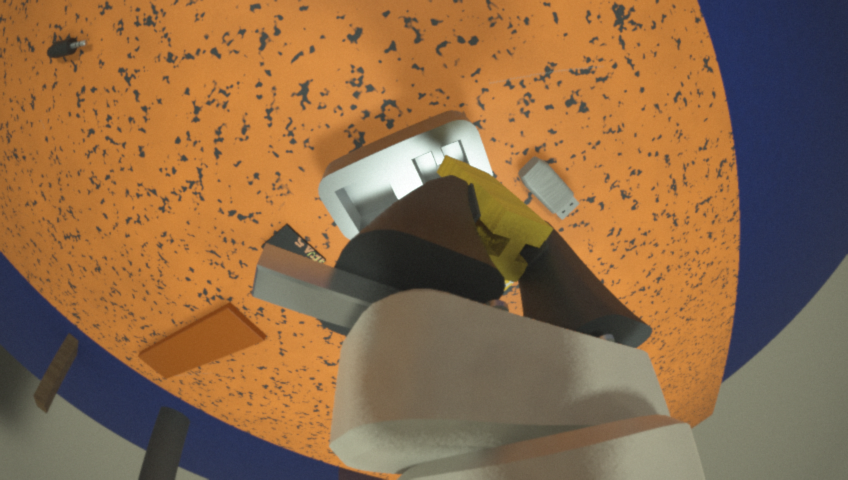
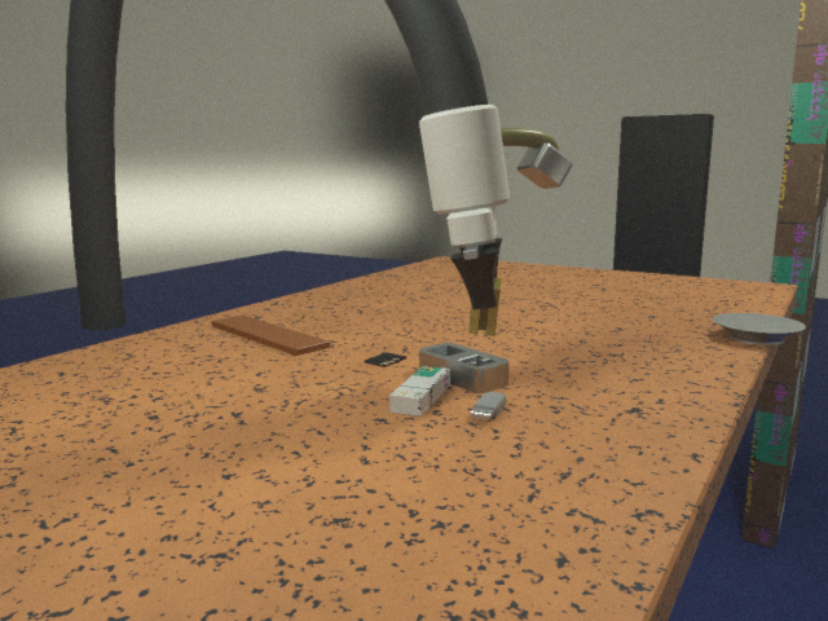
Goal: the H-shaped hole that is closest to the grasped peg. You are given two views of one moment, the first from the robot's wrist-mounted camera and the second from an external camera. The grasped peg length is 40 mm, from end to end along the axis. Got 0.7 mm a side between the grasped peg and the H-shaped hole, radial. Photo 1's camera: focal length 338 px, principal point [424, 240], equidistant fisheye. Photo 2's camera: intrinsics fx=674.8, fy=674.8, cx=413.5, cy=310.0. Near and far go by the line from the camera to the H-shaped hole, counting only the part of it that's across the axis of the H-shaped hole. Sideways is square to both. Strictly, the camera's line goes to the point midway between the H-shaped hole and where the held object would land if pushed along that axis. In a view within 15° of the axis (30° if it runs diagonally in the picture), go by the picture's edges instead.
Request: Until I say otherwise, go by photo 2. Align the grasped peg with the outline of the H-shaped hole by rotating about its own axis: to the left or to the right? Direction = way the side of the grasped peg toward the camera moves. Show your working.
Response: Across its tip, its midline runs from [469, 327] to [495, 330]
Matched to the H-shaped hole, that would run from [473, 323] to [492, 333]
So it's rolled about 40° to the right
Final answer: Left

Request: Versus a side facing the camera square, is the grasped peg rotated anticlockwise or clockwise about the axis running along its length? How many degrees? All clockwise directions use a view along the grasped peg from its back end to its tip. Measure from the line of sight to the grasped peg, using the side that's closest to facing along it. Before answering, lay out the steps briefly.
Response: Across its tip, its midline runs from [469, 327] to [495, 330]
Square to the camera, that would run from [469, 327] to [495, 329]
So it's rolled about 2° clockwise
Final answer: Clockwise, 2°

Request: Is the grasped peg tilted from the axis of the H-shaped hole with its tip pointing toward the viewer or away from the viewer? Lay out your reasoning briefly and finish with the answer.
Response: If it were straight, the grasped peg would be seen about 75° from end-on
It's seen about 62° from end-on
Its back end leans 75 - 62 = 13° toward the viewer, so its tip points away from the viewer
Final answer: Away

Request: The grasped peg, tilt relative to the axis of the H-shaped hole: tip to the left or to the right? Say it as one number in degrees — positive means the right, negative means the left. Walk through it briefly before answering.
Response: Tip at [482, 328]
10 mm back along its center line: [483, 317]
If it were straight, that would be at [482, 316]
The difference has a component of 1.0 px to the right
At about 1.28 px/mm, that's 1.0 / 1.28 = 0.8 mm
Its back end leans asin(0.8 / 10) = 5° that way, so its tip points to the left
Final answer: -5

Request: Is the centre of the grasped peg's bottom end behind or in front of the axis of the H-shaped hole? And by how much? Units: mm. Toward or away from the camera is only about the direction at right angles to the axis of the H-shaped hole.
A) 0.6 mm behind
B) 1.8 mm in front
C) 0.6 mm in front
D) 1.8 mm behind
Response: D

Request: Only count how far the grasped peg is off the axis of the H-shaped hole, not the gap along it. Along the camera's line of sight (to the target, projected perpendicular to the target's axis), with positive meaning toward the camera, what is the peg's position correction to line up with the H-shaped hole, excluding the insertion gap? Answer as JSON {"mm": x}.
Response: {"mm": 1.8}
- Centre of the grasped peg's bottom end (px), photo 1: [455, 188]
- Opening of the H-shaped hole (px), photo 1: [445, 171]
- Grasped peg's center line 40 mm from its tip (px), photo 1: [512, 249]
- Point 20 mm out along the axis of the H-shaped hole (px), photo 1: [452, 191]
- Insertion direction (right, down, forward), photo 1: [-0.09, -0.56, 0.82]
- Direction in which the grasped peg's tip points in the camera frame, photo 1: [-0.34, -0.55, 0.76]
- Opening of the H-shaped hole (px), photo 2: [477, 360]
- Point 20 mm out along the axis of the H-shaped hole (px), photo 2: [477, 336]
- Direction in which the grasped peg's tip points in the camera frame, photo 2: [-0.04, 0.89, 0.46]
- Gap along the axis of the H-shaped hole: 25.9 mm
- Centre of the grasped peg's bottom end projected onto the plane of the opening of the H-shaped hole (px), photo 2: [482, 359]
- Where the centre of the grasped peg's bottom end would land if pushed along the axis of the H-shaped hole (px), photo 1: [444, 162]

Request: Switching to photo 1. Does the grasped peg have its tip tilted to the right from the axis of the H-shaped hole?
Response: No
